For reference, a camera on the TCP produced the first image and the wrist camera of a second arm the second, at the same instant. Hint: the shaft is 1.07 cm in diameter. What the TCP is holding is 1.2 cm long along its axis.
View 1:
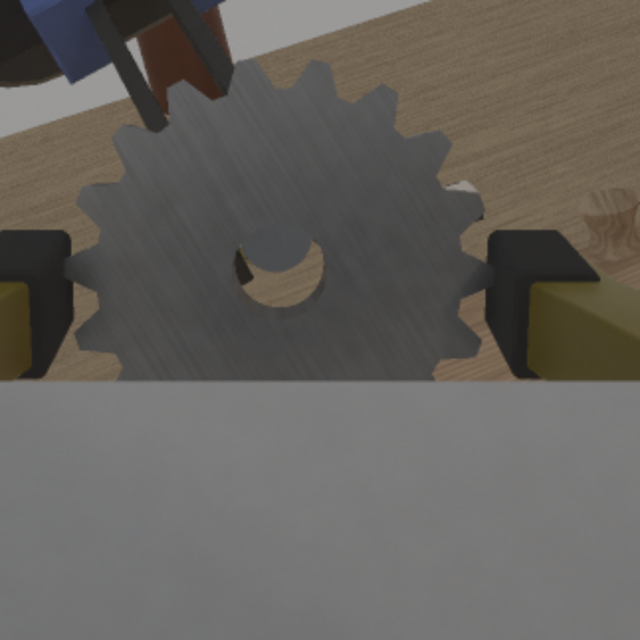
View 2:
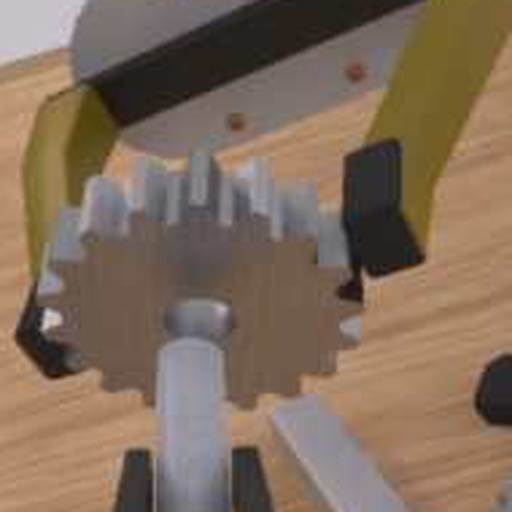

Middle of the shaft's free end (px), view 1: [275, 236]
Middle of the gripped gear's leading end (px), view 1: [279, 263]
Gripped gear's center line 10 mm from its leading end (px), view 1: [279, 270]
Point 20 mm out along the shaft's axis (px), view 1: [286, 247]
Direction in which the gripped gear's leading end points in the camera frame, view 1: [0.00, -0.03, 1.00]
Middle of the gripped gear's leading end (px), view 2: [199, 322]
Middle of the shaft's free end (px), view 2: [190, 359]
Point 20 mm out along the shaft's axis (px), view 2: [188, 270]
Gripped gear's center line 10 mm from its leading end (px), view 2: [201, 278]
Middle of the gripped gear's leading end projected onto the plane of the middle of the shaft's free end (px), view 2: [200, 369]
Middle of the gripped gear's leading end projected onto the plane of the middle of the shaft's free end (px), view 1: [274, 256]
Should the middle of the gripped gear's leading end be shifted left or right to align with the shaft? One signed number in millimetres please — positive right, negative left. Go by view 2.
-1.7
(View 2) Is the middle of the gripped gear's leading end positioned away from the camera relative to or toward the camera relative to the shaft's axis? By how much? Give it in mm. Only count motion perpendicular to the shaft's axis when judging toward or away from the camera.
2.6 mm away
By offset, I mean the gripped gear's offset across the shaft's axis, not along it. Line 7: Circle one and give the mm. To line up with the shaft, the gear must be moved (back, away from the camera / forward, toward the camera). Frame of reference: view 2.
Forward, toward the camera, 2.6 mm
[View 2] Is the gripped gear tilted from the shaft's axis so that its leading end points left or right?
Left
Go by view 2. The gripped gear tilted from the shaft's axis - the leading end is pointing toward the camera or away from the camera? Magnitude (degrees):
2° away
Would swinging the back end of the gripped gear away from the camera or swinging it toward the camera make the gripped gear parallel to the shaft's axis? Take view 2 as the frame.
Away
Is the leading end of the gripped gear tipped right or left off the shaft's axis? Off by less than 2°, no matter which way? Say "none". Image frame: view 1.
Right
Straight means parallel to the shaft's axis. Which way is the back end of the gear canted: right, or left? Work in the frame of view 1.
It's canted left.
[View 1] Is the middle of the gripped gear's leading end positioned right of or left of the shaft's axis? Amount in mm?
0.2 mm left
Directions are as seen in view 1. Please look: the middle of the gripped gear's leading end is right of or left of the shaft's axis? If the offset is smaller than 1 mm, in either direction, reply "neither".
neither
